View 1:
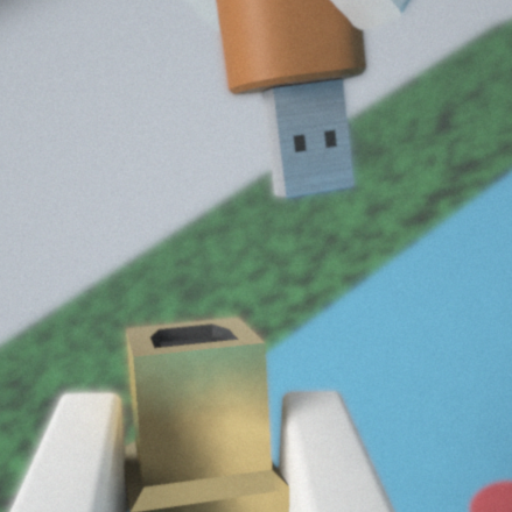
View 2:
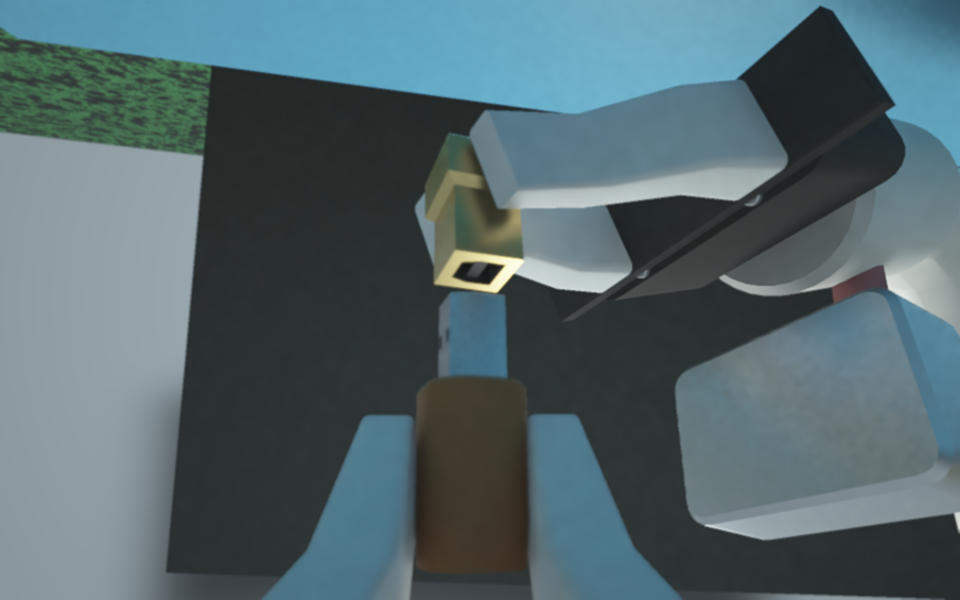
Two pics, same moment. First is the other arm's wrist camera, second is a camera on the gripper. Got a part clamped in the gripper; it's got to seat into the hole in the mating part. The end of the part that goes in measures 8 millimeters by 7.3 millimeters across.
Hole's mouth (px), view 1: [190, 334]
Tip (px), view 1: [309, 192]
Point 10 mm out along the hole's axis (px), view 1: [184, 238]
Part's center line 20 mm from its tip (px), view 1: [288, 10]
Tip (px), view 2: [470, 301]
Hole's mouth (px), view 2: [477, 272]
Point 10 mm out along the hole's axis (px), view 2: [479, 325]
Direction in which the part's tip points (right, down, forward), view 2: [-0.01, -0.94, 0.35]
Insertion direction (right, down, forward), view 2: [-0.03, -0.91, 0.42]
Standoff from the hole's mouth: 13.4 mm
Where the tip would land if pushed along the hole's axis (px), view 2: [468, 219]
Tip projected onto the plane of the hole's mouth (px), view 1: [313, 307]
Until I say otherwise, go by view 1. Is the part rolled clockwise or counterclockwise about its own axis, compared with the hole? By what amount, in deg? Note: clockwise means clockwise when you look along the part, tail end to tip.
Counterclockwise, 2°
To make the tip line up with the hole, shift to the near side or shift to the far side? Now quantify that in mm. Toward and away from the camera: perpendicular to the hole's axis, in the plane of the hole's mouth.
Near side, 10.5 mm
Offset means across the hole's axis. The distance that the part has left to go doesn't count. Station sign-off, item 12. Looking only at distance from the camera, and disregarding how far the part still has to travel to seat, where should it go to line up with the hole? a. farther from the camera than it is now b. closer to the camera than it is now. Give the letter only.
b
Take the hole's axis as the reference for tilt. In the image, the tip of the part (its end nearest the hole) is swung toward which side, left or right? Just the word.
right
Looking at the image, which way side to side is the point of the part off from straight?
Right
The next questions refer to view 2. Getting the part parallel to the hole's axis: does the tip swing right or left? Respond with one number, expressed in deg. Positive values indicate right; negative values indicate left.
-1
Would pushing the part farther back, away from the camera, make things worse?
No
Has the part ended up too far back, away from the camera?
No
